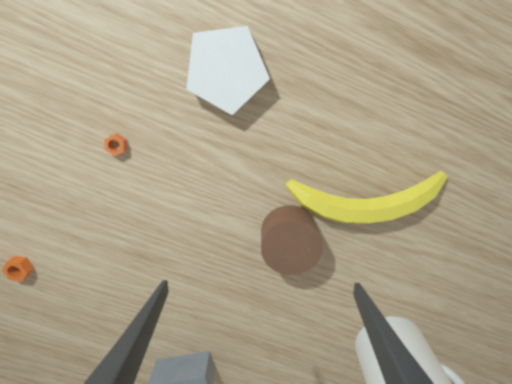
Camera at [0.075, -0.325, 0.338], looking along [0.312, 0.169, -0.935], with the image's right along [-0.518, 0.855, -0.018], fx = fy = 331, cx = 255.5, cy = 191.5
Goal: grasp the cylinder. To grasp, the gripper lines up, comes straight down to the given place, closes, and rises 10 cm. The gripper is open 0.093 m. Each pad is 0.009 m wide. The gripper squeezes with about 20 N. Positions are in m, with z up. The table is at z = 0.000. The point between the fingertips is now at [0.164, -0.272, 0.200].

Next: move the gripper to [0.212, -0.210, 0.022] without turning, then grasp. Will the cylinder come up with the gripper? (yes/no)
yes

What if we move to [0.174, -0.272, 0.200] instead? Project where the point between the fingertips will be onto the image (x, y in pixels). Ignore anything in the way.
[249, 301]

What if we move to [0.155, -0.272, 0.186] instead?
[269, 259]

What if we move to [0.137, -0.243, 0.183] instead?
[331, 255]

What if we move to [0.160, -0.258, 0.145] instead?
[282, 240]

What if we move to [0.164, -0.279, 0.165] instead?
[250, 246]

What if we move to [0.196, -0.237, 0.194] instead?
[283, 348]

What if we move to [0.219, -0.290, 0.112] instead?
[204, 257]
